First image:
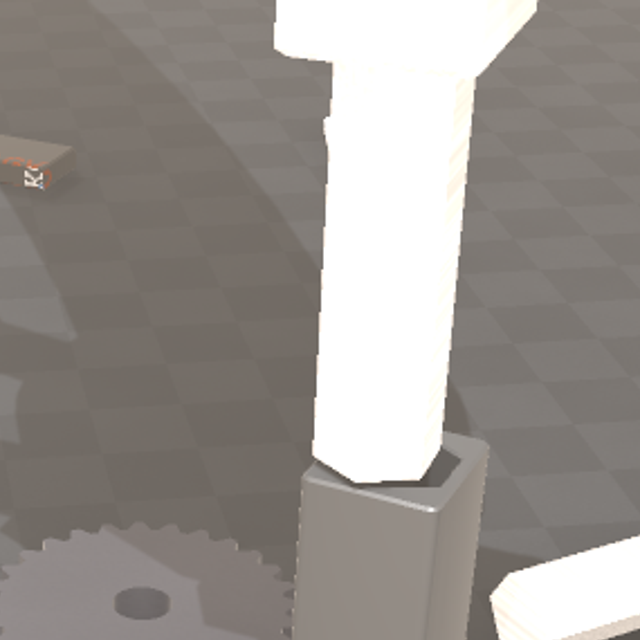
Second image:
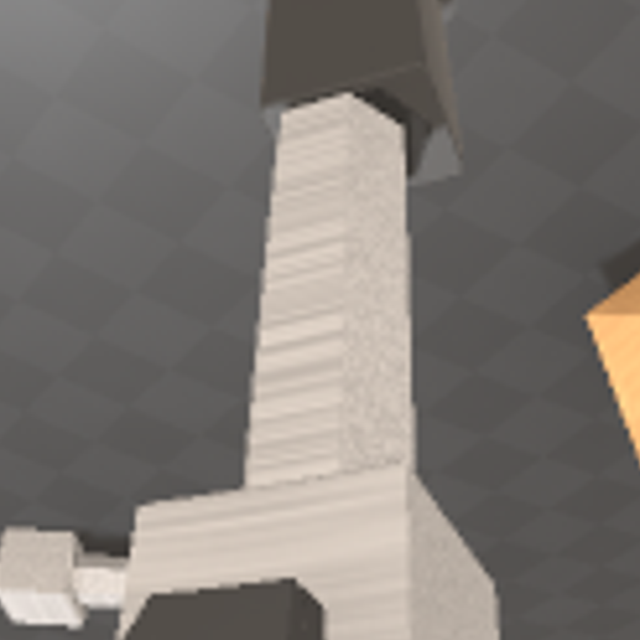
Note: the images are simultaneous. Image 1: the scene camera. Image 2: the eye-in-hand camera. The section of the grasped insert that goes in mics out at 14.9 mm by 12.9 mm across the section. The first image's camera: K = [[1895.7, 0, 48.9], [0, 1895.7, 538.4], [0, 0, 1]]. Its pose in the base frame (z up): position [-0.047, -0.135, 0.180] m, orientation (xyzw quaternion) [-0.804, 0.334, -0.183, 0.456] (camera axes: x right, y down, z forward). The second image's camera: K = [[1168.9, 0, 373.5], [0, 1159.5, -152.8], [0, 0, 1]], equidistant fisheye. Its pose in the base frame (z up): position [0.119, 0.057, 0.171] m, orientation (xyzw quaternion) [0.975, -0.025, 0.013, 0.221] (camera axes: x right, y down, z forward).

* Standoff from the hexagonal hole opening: 1.5 mm
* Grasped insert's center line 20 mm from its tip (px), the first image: [388, 295]
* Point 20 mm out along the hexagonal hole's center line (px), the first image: [412, 300]
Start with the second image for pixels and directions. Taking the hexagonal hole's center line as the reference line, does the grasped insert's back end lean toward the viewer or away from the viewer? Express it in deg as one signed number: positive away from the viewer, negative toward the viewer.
1
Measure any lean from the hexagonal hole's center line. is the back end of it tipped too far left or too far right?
left
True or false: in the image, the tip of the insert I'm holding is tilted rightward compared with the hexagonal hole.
True
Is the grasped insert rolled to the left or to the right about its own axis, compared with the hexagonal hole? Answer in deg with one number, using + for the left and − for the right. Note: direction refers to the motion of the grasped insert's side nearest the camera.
3
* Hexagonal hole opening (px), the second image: [364, 143]
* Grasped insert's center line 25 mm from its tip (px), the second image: [331, 321]
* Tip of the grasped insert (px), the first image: [376, 451]
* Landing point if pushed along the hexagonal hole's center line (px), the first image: [375, 463]
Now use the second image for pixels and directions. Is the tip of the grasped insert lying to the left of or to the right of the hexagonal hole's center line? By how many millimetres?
2.8 mm left
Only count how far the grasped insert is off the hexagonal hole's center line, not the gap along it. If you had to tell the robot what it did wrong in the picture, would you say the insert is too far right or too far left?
I'd say it's too far left.
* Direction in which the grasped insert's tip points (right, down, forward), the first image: [0.03, 0.84, 0.54]
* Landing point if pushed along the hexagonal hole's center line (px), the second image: [338, 137]
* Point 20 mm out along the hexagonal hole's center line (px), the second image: [370, 274]
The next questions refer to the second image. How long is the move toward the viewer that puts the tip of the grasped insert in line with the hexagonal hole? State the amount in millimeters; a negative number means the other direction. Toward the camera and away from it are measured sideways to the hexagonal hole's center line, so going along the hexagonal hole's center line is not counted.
-1.0
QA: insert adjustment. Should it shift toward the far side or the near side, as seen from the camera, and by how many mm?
Far side, 1.0 mm
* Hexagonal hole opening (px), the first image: [397, 458]
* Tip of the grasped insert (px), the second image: [338, 145]
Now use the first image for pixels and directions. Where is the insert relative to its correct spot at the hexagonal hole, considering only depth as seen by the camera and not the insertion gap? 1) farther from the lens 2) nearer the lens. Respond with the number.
2
